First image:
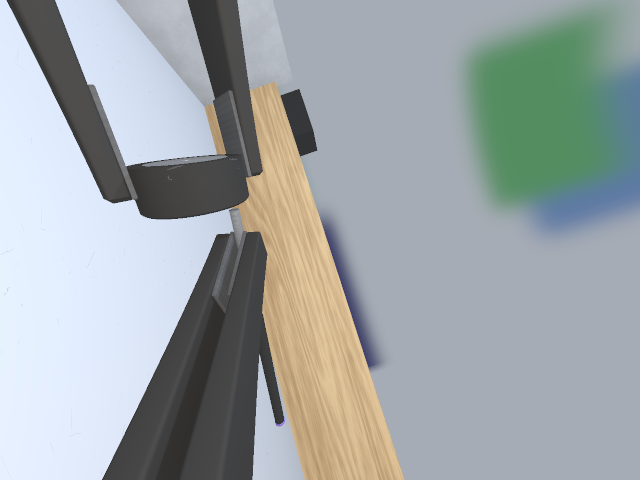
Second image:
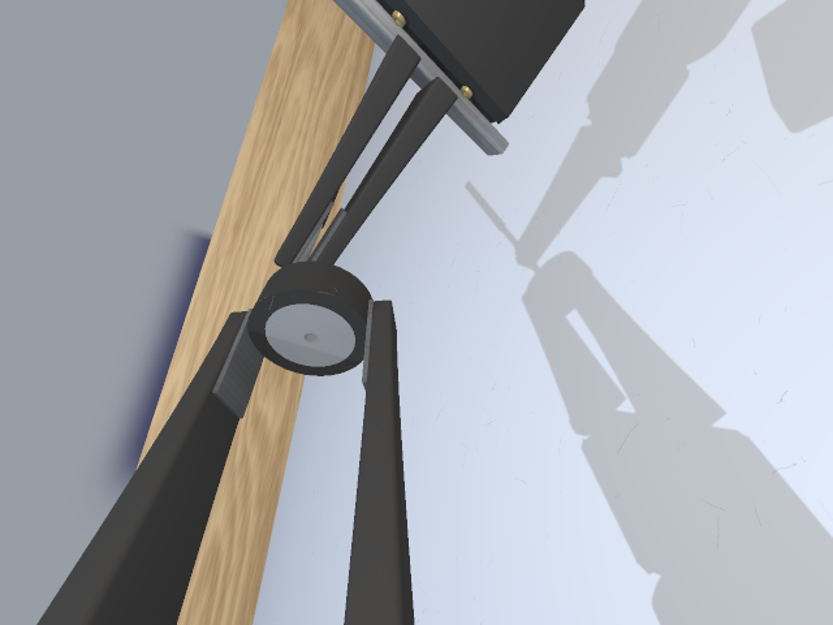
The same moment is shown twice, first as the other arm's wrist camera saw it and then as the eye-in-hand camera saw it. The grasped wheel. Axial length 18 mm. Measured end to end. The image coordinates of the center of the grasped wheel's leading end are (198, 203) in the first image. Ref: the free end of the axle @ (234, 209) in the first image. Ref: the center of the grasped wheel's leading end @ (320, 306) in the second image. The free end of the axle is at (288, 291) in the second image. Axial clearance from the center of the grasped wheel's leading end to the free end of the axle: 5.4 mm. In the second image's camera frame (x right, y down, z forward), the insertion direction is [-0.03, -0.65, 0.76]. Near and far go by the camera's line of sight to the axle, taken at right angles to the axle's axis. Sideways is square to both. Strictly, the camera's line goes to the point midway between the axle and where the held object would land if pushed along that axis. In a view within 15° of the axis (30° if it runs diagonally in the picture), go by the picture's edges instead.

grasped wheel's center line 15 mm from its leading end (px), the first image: (189, 167)
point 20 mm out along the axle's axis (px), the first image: (224, 164)
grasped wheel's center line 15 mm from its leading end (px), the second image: (312, 332)
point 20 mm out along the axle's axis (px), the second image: (273, 325)
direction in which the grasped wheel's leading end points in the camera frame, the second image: [-0.03, -0.65, 0.76]
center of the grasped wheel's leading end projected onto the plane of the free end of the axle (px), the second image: (323, 298)
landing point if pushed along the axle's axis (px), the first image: (202, 215)

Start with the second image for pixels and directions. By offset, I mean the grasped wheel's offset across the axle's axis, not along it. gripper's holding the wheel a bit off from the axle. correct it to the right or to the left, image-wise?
to the left
